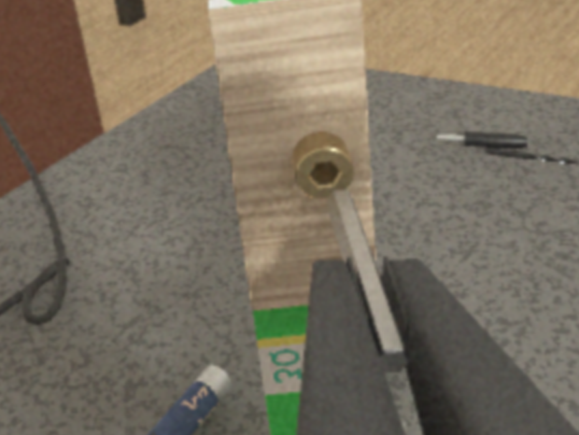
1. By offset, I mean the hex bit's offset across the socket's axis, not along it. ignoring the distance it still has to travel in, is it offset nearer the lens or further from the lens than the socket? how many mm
further from the lens, 5.5 mm

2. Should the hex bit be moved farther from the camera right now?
No

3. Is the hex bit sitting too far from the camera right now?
Yes

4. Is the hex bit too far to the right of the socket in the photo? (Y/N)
Y
